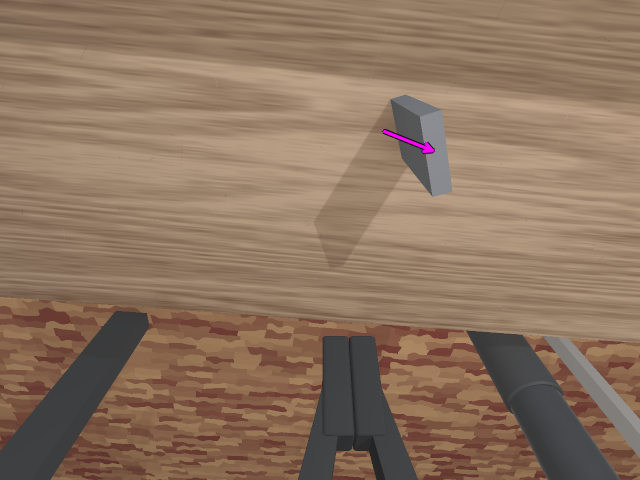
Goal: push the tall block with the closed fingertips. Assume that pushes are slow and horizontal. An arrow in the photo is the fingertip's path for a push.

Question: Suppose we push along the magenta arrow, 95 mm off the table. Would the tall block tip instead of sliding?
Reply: Yes.

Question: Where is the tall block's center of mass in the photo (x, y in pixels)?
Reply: (417, 139)
